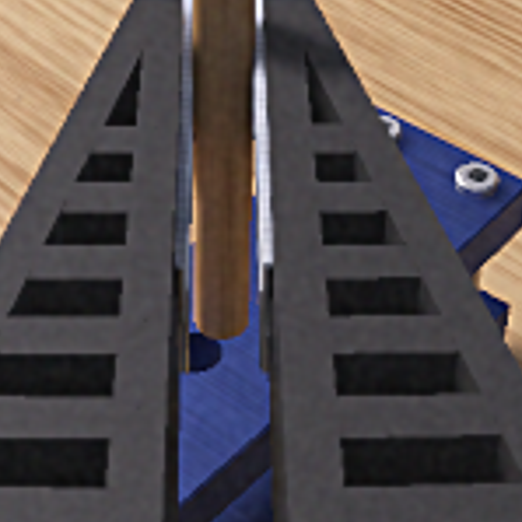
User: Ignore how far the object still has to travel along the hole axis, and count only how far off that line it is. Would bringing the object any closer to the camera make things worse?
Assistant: Yes
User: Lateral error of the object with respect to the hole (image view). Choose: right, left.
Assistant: Right
